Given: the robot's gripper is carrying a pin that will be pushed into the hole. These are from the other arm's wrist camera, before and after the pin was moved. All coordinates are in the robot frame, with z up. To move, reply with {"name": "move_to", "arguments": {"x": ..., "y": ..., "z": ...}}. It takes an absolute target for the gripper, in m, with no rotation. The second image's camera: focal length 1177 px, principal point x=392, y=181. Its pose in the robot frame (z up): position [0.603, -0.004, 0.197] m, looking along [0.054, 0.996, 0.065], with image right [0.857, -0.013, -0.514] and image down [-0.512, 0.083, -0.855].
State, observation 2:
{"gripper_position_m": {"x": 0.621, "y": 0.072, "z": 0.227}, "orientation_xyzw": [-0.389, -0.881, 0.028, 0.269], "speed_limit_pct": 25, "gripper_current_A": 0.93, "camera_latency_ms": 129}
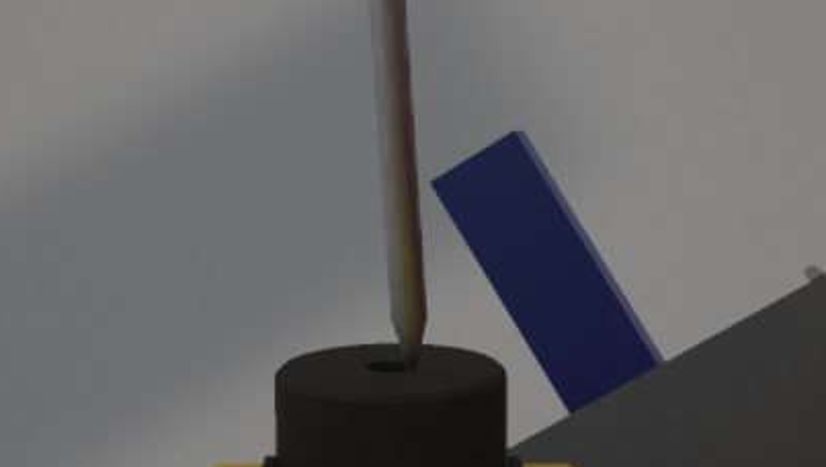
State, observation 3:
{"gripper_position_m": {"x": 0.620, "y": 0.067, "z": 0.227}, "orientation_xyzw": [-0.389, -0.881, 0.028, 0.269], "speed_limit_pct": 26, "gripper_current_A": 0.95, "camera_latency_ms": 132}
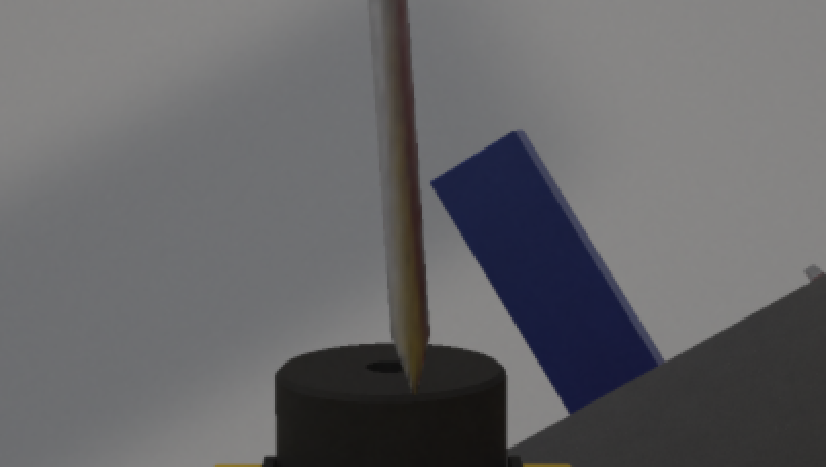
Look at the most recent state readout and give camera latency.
132 ms
